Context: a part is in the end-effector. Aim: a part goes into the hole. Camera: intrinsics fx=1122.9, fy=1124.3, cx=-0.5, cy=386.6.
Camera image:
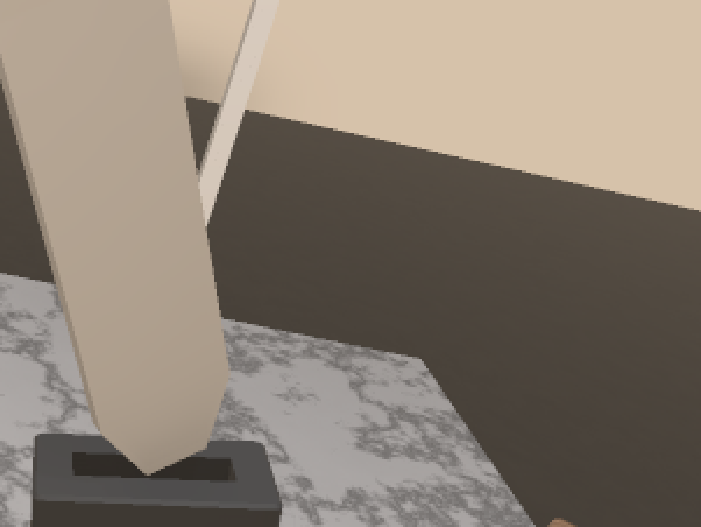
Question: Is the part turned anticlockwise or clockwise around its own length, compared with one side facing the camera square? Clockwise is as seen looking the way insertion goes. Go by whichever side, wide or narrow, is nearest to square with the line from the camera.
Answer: Anticlockwise

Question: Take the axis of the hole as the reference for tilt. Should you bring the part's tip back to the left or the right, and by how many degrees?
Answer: The left, 13°

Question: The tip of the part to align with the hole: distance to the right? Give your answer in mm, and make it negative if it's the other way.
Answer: -2

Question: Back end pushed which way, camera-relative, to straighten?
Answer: Away from the camera.

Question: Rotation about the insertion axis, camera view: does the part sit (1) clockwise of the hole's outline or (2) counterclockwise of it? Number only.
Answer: 2

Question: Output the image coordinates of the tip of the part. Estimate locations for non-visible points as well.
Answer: [174, 459]

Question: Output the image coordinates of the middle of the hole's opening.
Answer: [153, 466]

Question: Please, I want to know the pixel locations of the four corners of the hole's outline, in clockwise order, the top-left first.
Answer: [72, 452], [231, 458], [236, 482], [72, 475]

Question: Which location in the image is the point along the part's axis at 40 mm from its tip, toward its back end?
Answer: [96, 93]

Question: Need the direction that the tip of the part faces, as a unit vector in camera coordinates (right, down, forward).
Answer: [0.25, 0.76, 0.61]

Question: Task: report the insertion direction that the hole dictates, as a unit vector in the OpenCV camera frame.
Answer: [-0.02, 0.88, 0.48]

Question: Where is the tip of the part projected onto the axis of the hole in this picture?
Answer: [154, 456]

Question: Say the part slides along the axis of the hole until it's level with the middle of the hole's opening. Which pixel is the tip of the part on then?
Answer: [173, 469]

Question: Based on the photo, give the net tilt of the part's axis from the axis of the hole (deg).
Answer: 18°
